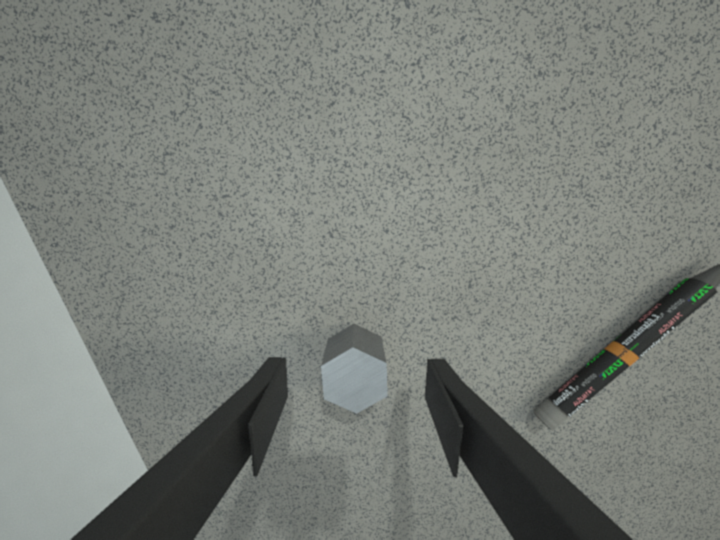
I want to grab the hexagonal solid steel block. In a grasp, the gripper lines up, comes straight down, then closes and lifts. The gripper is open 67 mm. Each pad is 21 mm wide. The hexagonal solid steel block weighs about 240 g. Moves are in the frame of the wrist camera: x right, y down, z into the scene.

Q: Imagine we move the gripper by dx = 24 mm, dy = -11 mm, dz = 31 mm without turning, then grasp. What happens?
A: A finger hits the hexagonal solid steel block on the way in.

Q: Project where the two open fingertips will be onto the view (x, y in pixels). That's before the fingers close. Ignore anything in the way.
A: [340, 337] and [451, 338]

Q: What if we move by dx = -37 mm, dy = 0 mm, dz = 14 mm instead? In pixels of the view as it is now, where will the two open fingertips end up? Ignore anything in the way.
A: [224, 366] and [349, 367]

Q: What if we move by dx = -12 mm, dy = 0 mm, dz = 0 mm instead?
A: [263, 376] and [401, 378]

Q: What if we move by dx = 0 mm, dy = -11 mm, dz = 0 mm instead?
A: [287, 354] and [425, 355]
